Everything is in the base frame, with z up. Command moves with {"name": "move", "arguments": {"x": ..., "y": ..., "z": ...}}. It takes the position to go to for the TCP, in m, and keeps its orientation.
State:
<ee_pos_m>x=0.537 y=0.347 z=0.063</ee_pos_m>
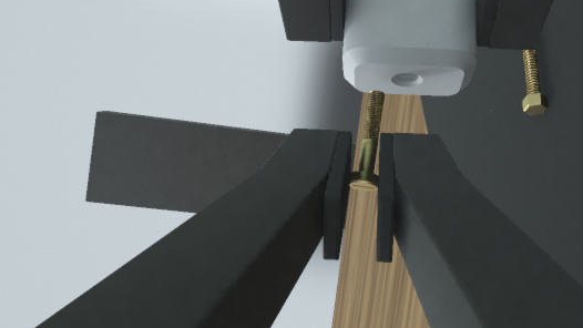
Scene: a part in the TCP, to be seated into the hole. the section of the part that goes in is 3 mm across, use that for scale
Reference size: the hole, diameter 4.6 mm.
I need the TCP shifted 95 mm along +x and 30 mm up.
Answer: {"name": "move", "arguments": {"x": 0.632, "y": 0.347, "z": 0.093}}
